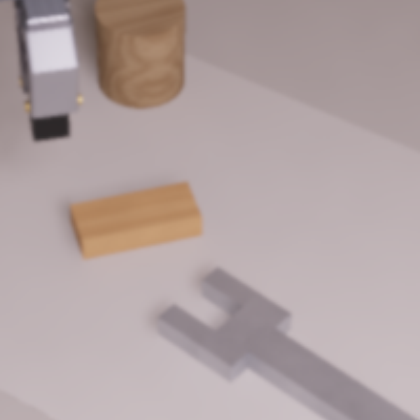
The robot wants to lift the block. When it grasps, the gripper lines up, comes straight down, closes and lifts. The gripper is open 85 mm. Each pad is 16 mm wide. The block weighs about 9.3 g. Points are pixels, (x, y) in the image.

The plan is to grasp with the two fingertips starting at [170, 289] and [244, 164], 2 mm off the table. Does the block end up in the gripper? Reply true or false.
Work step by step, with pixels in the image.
Way in: clear.
The fingers overlap it by 10 mm from their tips.
They meet a corner or a slope.
That's too steep for friction to hold.
Answer: false
